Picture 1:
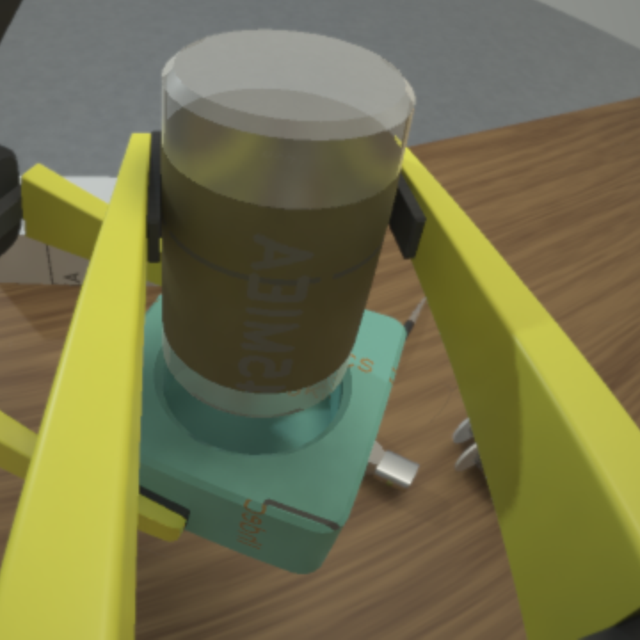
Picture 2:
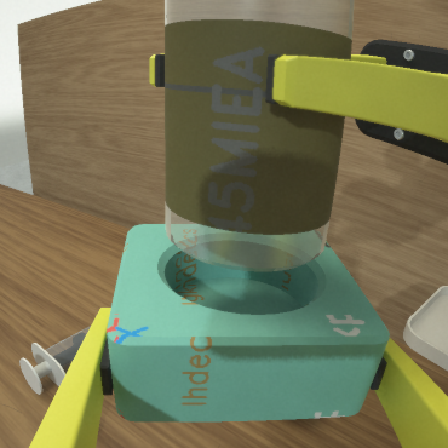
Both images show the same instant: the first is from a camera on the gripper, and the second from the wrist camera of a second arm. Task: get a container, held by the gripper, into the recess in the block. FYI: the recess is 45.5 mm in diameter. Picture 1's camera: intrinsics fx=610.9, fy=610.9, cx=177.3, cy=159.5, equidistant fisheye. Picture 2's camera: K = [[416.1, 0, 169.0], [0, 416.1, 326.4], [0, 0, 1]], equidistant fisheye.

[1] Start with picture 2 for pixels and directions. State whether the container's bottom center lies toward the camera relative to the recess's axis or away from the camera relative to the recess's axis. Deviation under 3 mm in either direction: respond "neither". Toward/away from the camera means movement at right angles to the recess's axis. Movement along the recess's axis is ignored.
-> neither

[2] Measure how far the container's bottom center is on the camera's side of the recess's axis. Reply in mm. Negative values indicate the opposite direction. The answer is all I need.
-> 1
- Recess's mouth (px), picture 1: (254, 373)
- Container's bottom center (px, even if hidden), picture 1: (256, 346)
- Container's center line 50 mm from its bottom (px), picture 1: (279, 166)
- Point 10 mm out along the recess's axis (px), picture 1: (258, 346)
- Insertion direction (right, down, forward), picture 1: [-0.01, 0.86, 0.51]
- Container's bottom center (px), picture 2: (245, 237)
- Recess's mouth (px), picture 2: (242, 266)
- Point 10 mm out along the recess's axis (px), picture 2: (245, 235)
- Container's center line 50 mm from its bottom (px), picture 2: (257, 53)
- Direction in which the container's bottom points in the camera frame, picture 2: [0.00, 0.81, 0.59]
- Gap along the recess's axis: 10 mm
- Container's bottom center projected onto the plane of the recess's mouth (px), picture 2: (242, 267)
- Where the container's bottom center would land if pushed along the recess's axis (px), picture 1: (252, 372)
